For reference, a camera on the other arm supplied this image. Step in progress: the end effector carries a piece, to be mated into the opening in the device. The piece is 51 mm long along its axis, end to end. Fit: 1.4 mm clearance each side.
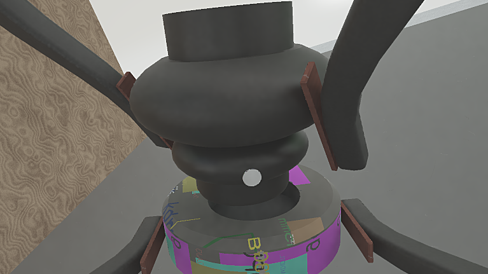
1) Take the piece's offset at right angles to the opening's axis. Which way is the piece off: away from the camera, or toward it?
toward
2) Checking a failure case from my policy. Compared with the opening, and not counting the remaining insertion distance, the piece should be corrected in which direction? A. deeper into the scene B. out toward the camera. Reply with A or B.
A
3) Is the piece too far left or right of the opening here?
left
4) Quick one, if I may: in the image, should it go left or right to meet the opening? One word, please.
right
